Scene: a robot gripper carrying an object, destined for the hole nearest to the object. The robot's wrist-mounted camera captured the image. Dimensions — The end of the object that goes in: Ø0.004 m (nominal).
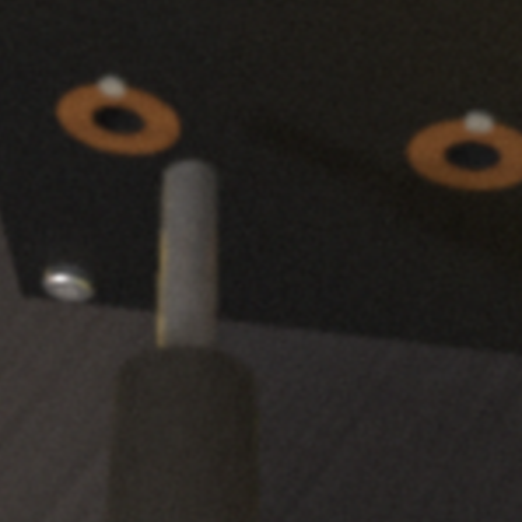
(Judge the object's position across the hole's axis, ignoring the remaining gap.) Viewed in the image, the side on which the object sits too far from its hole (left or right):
Right
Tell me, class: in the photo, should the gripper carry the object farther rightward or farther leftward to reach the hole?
It should carry it farther leftward.
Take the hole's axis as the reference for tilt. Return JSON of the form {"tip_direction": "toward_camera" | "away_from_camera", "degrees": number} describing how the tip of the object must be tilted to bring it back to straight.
{"tip_direction": "toward_camera", "degrees": 8}
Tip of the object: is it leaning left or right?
Left.
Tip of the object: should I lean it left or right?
Right.
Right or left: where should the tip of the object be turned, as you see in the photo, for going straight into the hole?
right
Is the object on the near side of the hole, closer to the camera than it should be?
Yes
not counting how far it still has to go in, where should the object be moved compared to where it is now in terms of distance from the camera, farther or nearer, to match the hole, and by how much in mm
farther, 6 mm
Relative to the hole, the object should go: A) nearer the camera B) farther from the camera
B
